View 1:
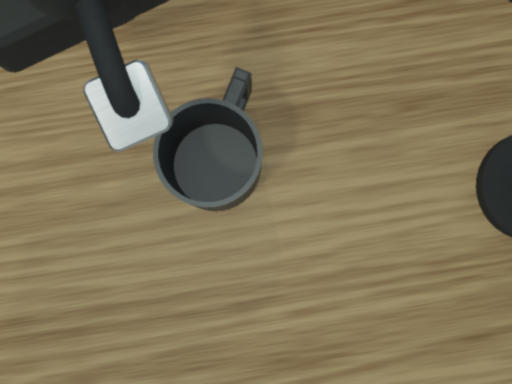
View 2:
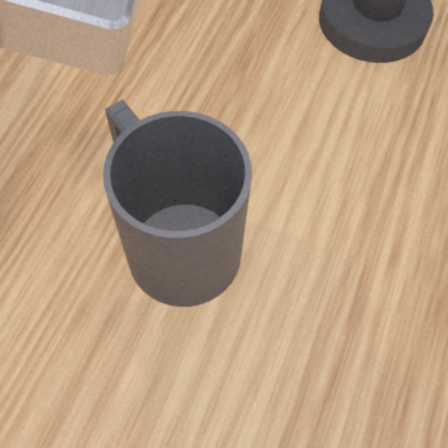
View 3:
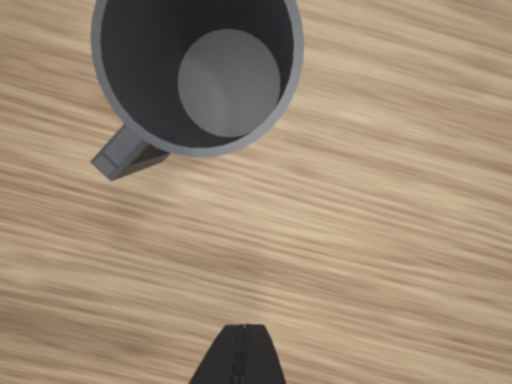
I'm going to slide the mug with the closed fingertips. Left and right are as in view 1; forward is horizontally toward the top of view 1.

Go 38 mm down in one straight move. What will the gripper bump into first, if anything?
Nothing
